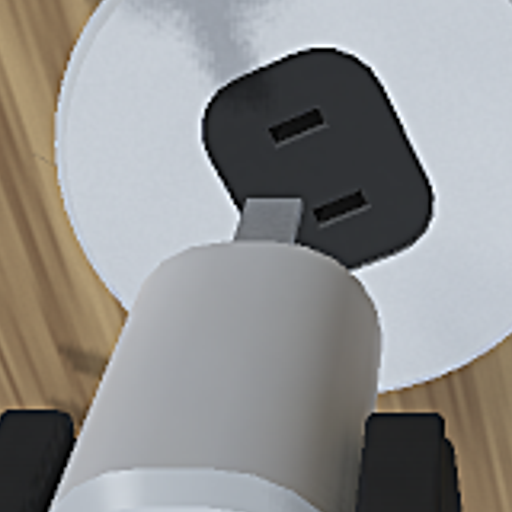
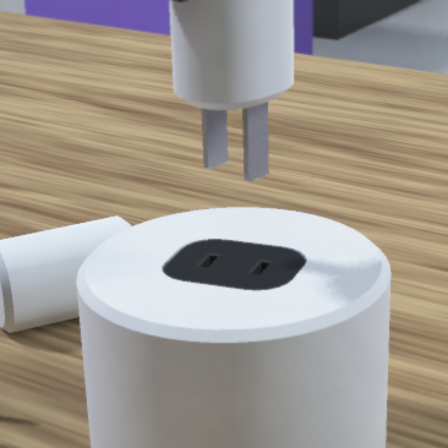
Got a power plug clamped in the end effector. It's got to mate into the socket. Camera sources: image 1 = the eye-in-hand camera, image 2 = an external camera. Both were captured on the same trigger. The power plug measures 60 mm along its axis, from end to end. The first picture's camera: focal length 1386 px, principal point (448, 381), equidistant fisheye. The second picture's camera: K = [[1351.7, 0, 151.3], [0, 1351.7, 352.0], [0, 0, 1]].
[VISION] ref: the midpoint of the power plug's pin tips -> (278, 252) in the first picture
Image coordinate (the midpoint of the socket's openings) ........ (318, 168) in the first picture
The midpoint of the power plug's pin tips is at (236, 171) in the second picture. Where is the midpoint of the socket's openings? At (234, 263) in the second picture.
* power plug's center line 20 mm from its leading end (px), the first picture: (255, 340)
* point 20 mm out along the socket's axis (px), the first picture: (301, 237)
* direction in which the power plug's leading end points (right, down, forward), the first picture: [0.02, -0.54, 0.84]
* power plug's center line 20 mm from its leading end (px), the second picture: (233, 84)
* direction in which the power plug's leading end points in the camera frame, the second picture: [0.05, 0.88, 0.46]
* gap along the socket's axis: 21.0 mm
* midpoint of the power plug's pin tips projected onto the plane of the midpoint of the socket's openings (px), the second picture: (238, 258)
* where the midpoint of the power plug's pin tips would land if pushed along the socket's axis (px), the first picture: (298, 177)
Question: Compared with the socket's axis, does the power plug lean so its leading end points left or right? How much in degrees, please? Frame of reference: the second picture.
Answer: 0°
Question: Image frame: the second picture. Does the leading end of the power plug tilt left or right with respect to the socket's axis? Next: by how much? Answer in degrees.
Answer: 0°
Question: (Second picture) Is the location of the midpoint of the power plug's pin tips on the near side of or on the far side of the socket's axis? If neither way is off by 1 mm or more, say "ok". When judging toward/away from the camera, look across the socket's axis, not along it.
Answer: far side
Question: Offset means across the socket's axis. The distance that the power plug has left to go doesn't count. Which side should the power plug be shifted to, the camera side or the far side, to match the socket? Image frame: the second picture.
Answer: The camera side, 2.8 mm.
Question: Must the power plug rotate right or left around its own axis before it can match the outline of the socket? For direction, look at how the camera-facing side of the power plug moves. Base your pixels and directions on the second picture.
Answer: right
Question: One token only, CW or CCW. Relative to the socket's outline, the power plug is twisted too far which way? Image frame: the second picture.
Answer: CW
